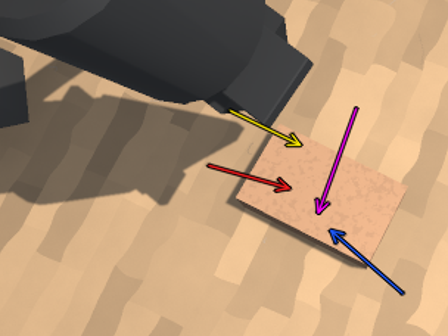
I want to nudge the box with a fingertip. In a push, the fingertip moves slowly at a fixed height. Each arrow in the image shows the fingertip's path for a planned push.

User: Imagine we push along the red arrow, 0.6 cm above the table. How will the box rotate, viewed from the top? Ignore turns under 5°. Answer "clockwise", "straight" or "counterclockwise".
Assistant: straight
